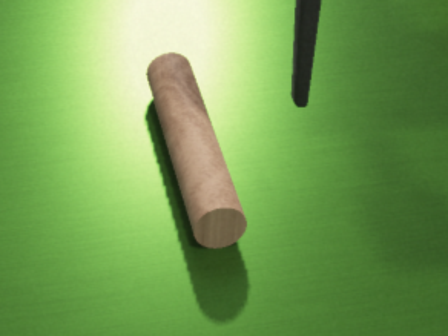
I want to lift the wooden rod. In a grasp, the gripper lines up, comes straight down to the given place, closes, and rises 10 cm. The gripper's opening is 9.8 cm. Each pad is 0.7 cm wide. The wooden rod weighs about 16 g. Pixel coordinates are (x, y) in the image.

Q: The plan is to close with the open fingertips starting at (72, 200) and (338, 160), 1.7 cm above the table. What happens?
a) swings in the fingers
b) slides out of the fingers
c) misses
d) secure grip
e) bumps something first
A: b
